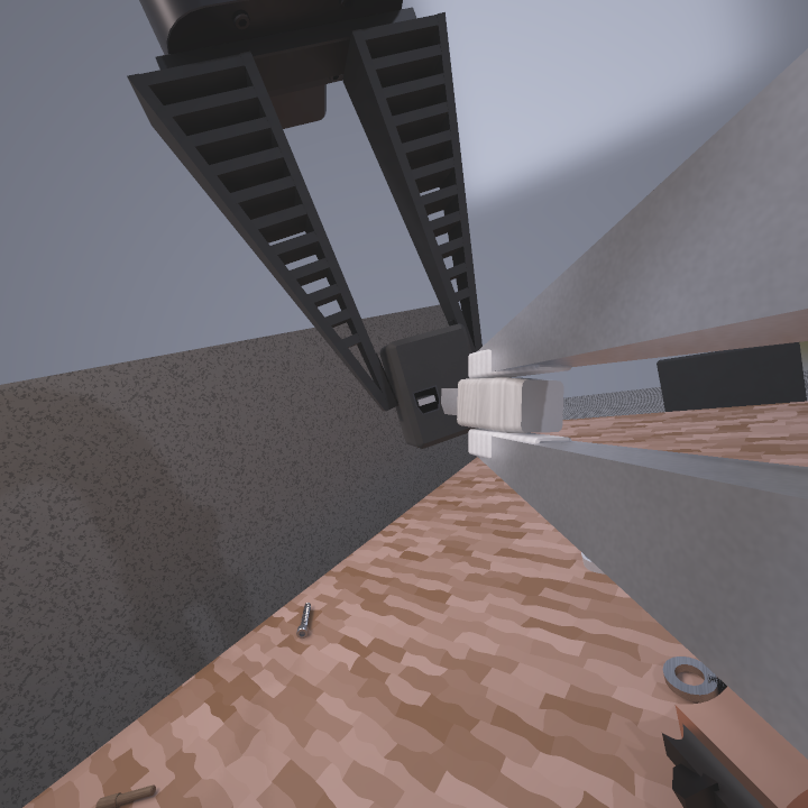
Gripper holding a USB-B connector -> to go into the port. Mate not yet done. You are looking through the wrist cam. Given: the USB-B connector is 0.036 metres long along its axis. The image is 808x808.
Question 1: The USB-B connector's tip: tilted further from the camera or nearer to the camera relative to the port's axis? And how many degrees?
6.5 degrees nearer
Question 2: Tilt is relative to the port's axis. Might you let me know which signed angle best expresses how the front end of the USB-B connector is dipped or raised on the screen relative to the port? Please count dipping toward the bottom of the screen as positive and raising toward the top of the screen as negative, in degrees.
-2.1°
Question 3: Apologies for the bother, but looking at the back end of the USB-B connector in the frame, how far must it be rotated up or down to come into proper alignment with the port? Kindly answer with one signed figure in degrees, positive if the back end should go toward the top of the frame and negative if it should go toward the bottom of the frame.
+2.1°
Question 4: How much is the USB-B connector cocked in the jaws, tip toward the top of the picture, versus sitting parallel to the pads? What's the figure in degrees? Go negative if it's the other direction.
+2.0
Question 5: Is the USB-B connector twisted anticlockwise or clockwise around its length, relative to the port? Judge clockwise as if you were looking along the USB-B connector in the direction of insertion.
Clockwise
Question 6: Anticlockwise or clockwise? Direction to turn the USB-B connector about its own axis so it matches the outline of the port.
Anticlockwise
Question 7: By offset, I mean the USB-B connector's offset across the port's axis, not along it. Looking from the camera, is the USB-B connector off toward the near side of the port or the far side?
Near side
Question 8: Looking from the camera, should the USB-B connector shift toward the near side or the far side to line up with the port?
Far side
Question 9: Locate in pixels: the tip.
(453, 401)
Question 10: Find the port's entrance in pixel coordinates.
(427, 400)
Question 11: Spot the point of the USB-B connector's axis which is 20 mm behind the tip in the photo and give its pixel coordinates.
(494, 403)
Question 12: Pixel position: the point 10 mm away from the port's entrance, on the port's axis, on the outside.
(437, 400)
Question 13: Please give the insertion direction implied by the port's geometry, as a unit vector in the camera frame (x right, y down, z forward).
[-0.28, 0.00, 0.96]
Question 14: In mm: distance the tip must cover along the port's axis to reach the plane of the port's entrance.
26.5 mm
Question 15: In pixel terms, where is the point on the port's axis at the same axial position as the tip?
(458, 399)
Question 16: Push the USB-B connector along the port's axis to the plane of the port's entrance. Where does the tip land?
(423, 401)
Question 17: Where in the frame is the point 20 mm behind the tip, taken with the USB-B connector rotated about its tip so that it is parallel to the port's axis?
(486, 400)
